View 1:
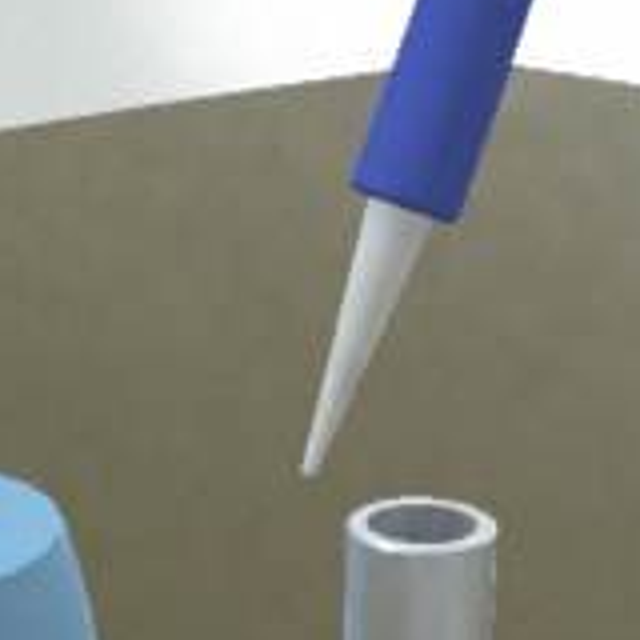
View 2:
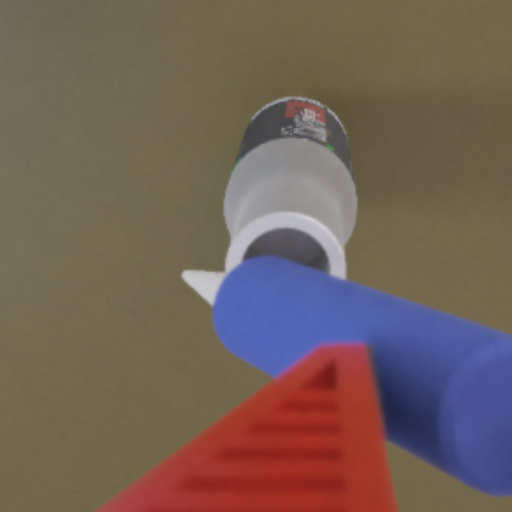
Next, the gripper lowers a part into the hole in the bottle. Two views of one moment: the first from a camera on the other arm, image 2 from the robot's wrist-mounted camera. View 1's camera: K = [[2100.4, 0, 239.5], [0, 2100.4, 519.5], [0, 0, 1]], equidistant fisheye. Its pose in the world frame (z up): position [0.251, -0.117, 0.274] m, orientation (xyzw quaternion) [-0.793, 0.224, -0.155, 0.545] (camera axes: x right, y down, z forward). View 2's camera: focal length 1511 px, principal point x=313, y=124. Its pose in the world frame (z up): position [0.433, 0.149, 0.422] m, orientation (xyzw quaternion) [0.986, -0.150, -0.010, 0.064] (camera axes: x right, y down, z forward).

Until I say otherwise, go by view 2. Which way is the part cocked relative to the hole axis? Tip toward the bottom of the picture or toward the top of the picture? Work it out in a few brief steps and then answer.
Tip at x=187, y=275
50 mm back along its center line: x=293, y=322
If it were straight, that would be at x=155, y=362
The difference has a component of 33.4 px toward the top of the picture
At about 7.37 px/mm, that's 33.4 / 7.37 = 4.5 mm
Its back end leans asin(4.5 / 50) = 5° that way, so its tip points toward the bottom of the picture
So: down
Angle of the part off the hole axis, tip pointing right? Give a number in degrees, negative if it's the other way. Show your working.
Tip at x=187, y=275
50 mm back along its center line: x=293, y=322
If it were straight, that would be at x=155, y=362
The difference has a component of 135.9 px right
At about 7.6 px/mm, that's 135.9 / 7.6 = 17.9 mm
Its back end leans asin(17.9 / 50) = 21° that way, so its tip points left
So: -21
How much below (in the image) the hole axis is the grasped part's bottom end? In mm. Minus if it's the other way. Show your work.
Tip at x=187, y=275, hole at x=285, y=271
Gap along the axis ≈ 8.1 mm
Pushed straight in, it lands at x=191, y=264
Its miss has a component of 7.6 px toward the top of the picture
Scale that way ≈ 5.78 px/mm
Offset = 7.6 / 5.78 = 1.3 mm
So: -1.3
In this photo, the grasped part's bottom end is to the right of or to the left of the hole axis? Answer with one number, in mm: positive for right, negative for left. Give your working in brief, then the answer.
Tip at x=187, y=275, hole at x=285, y=271
Gap along the axis ≈ 8.1 mm
Pushed straight in, it lands at x=191, y=264
Its miss has a component of 93.9 px left
Scale that way ≈ 5.92 px/mm
Offset = 93.9 / 5.92 = 15.9 mm
So: -15.9
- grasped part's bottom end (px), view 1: x=308, y=473
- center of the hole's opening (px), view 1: x=422, y=523
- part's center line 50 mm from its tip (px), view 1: x=434, y=116
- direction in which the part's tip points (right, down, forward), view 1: [-0.33, 0.93, 0.17]
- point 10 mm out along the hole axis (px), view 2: x=284, y=285
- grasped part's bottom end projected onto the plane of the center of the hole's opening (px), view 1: x=307, y=530
